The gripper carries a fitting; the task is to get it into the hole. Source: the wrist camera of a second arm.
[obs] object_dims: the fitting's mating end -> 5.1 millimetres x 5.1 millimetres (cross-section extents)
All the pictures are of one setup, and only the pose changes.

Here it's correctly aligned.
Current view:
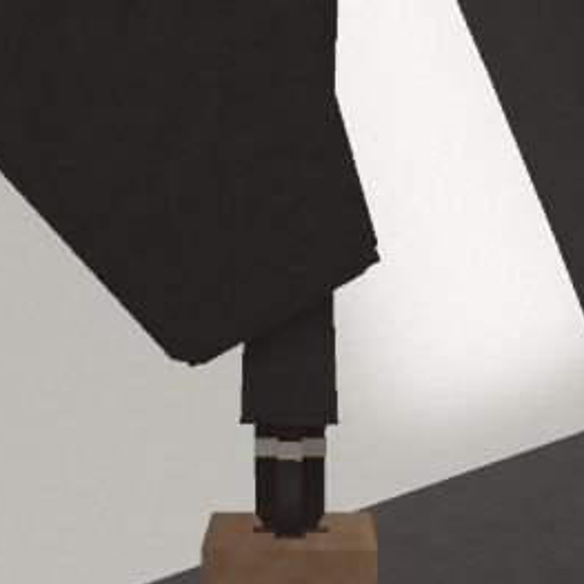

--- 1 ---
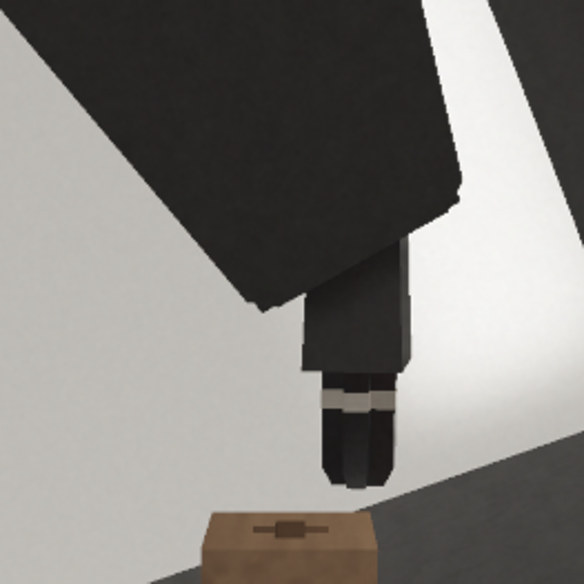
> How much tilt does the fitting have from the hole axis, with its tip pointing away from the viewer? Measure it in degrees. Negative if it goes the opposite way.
0

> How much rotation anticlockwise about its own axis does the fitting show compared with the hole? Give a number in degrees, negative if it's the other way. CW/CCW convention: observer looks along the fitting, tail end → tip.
-8

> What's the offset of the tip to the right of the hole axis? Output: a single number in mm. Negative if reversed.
4.9

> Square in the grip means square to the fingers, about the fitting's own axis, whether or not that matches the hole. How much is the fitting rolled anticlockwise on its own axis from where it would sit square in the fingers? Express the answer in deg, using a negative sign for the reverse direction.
-8

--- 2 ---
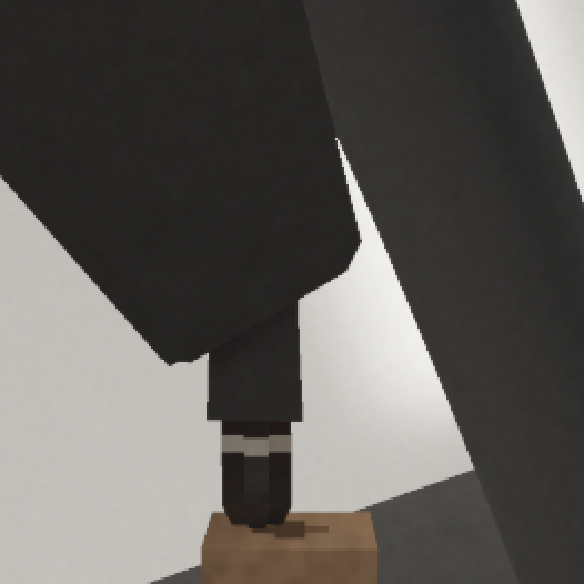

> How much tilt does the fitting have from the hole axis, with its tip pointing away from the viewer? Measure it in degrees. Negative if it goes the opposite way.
0

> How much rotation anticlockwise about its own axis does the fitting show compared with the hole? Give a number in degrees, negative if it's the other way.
1

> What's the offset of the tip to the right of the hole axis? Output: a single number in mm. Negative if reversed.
-2.4

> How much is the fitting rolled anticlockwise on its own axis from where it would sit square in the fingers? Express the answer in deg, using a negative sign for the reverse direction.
-7

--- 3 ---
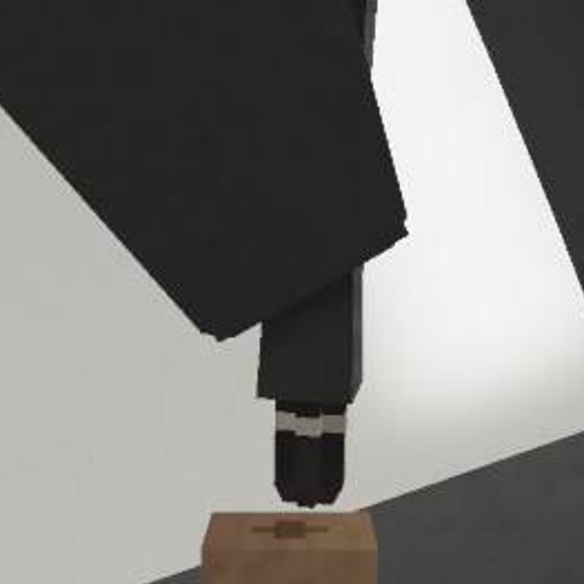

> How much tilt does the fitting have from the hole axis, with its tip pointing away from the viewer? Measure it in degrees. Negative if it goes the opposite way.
2

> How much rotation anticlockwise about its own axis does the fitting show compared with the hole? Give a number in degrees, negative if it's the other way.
-6

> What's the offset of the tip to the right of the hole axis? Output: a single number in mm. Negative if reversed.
1.3

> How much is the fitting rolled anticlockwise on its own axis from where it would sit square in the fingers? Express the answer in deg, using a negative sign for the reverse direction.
-6
